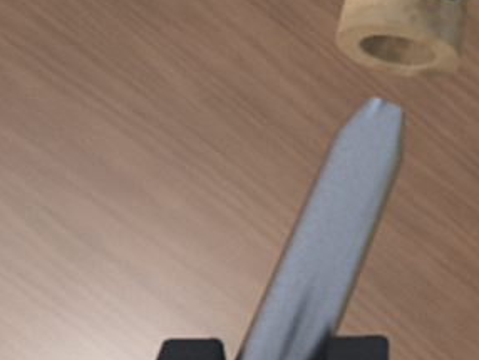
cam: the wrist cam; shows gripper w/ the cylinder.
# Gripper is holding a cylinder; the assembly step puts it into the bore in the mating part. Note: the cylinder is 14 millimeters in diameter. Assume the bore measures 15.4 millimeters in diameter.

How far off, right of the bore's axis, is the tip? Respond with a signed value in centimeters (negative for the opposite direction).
-0.03
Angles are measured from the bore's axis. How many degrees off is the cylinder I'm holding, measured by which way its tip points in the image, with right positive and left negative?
11°
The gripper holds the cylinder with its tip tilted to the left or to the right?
The tip is tilted to the right.
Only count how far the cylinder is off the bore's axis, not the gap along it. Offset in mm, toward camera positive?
1.8 mm
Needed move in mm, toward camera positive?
-1.8 mm
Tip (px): [385, 106]
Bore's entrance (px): [397, 52]
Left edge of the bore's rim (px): [359, 45]
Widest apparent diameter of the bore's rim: 77 px
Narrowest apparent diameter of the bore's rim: 29 px
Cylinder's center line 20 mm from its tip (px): [343, 207]
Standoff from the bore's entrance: 1.20 cm
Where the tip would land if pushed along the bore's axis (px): [396, 49]
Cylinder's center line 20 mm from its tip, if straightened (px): [363, 213]
